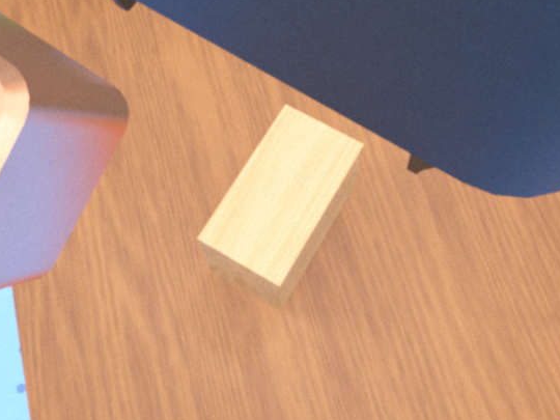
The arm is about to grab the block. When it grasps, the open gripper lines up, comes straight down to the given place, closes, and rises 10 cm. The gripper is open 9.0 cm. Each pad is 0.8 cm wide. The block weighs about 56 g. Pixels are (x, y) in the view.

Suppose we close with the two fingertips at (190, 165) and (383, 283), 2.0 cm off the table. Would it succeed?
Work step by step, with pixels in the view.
Way in: clear.
The fingers overlap it by 2.5 cm from their tips.
Width at the pads: 3.3 cm
Once gripped, the pads press on it head-on.
Weight: about 56 g
Center of mass: (283, 211), 0.3 cm horizontally from the middle of where it's gripped
The pads can hold that.
Answer: Yes.
